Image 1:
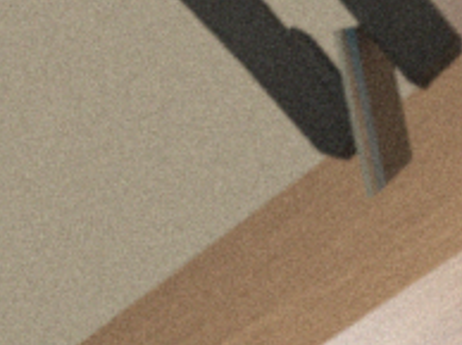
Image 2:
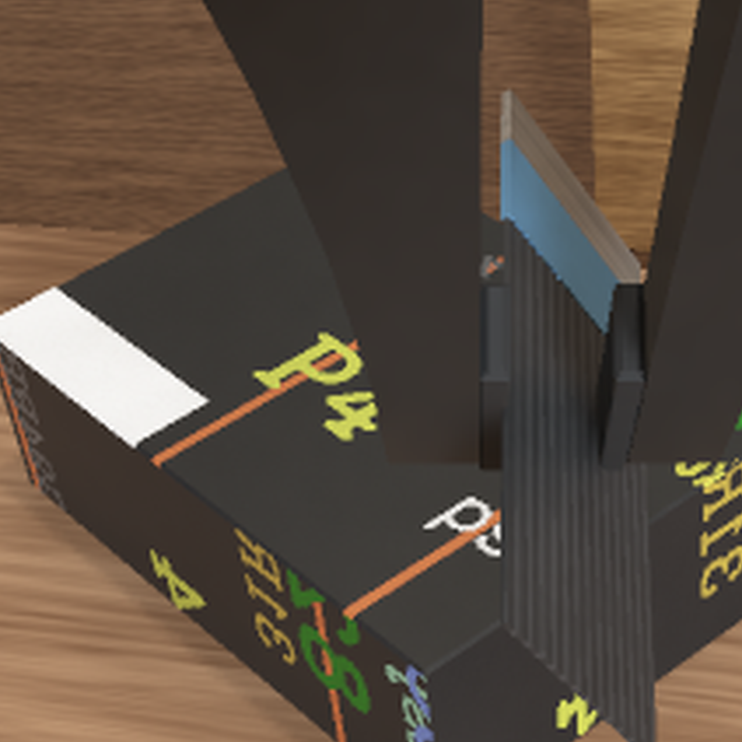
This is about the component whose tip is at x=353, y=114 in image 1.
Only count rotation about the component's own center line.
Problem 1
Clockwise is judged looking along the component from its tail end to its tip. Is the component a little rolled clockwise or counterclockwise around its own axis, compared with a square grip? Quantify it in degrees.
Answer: 31° counterclockwise
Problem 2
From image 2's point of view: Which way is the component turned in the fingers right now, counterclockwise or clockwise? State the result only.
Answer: counterclockwise
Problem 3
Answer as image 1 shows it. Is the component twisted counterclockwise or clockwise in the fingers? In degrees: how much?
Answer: 31° clockwise
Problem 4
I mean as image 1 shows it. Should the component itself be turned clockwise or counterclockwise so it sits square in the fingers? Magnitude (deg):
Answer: 31° counterclockwise
